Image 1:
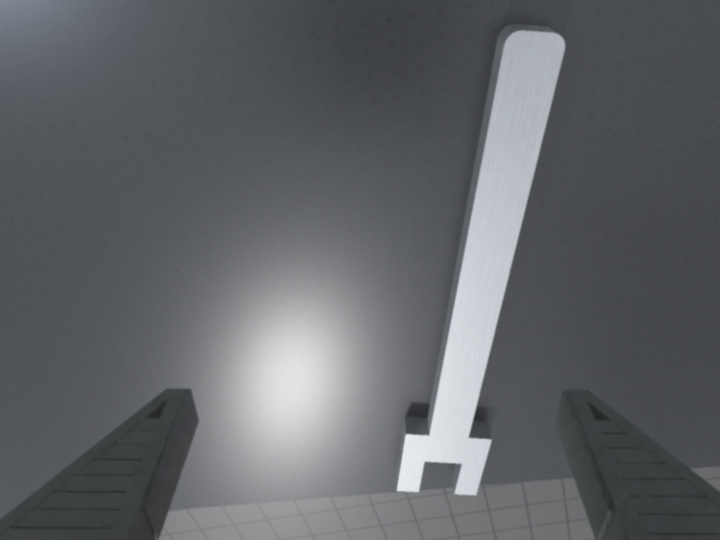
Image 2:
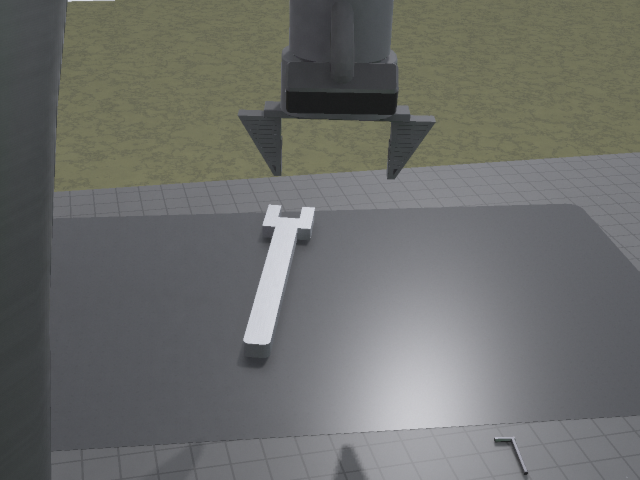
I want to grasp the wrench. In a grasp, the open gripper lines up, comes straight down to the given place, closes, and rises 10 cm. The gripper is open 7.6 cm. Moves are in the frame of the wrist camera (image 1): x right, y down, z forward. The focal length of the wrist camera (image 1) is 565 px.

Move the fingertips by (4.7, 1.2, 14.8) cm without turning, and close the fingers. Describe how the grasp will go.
It's held firmly, and lifts cleanly.
